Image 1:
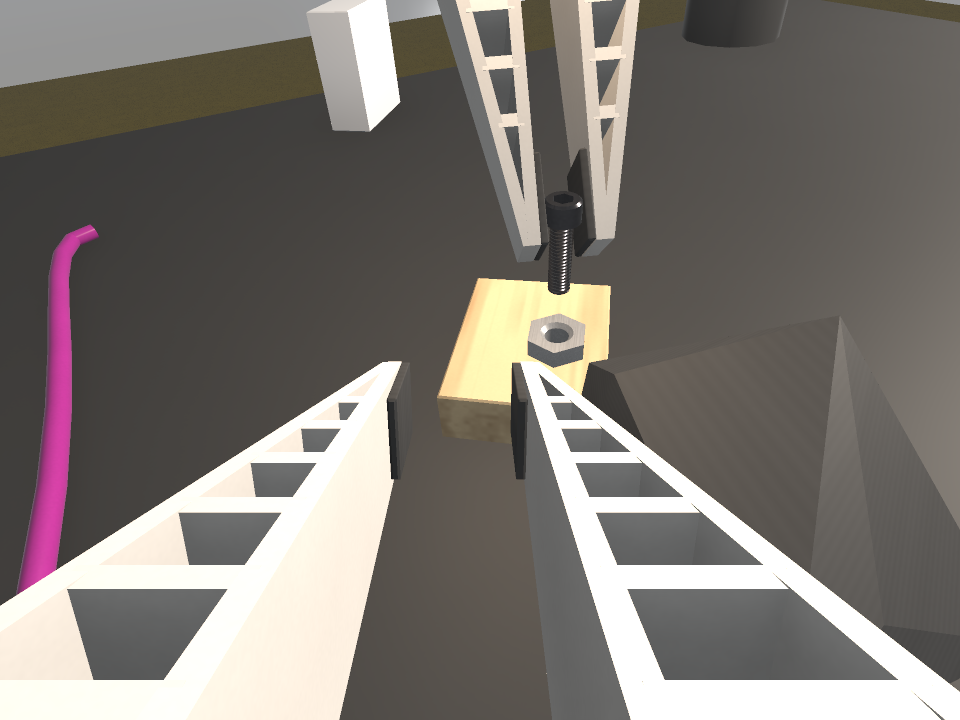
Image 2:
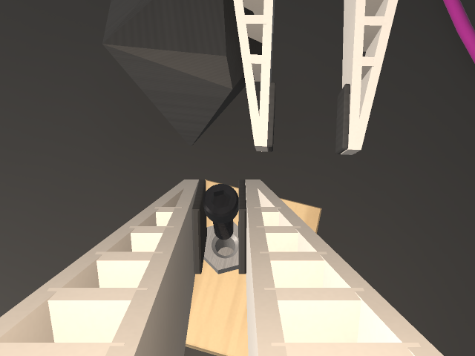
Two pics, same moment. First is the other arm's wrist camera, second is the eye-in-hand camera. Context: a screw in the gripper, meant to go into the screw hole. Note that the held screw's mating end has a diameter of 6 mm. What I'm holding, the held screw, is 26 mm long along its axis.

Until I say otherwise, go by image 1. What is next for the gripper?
It's lined up and straight, so push it straight in.
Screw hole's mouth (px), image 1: (556, 332)
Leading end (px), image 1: (558, 288)
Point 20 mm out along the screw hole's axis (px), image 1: (559, 272)
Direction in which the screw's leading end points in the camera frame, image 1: [0.05, 0.74, 0.67]
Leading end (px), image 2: (224, 231)
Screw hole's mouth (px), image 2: (225, 244)
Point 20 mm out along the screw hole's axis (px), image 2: (223, 225)
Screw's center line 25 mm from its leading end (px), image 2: (220, 200)
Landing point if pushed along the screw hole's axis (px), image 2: (225, 245)
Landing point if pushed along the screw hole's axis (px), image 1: (556, 332)
